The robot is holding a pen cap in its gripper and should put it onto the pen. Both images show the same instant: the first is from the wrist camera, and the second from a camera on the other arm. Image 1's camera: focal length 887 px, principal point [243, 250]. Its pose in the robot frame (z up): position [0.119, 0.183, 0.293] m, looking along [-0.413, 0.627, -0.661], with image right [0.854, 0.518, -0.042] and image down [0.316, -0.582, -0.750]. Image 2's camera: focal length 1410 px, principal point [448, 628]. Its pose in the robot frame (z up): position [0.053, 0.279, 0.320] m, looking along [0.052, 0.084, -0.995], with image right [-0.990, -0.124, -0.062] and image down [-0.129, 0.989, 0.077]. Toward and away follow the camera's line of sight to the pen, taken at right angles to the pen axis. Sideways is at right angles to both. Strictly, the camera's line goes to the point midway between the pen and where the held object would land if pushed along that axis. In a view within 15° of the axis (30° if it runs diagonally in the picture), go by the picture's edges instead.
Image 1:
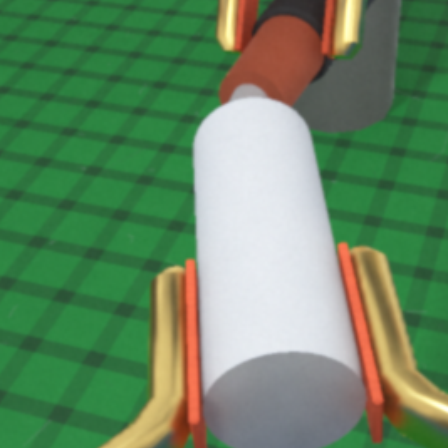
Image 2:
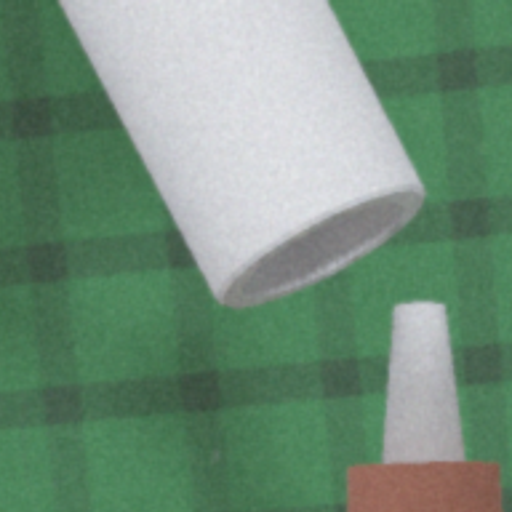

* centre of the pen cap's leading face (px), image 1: [252, 147]
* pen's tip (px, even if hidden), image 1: [222, 141]
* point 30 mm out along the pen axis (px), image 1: [115, 286]
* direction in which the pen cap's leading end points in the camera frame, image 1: [-0.06, -0.65, 0.75]
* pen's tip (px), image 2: [419, 307]
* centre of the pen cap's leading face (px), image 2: [323, 251]
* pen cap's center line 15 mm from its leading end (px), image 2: [214, 42]
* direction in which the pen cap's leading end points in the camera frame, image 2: [0.46, 0.88, 0.05]
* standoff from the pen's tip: 3.4 mm
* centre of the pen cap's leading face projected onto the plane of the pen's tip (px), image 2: [325, 304]
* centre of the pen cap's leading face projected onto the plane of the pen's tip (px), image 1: [262, 133]
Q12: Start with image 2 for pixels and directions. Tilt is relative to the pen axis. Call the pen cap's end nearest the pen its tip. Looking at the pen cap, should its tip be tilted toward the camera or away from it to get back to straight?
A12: away
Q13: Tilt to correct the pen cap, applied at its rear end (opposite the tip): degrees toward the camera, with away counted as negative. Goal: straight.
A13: 2°
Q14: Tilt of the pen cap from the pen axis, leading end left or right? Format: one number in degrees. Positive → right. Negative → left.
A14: +26
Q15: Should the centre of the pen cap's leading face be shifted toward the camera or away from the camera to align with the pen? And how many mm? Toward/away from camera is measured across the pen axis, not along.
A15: away, 1.9 mm
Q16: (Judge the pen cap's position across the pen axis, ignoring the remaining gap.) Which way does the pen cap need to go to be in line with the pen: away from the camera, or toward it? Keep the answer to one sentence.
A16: It needs to go away from the camera.
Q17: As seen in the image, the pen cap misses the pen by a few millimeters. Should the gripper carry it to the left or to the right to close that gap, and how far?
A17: To the right, 6.2 mm
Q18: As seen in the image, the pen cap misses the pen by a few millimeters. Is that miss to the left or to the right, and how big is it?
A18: To the left, 6.2 mm
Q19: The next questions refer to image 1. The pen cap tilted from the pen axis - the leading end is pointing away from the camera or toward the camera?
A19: away
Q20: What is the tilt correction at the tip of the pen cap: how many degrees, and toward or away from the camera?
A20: 15° toward the camera
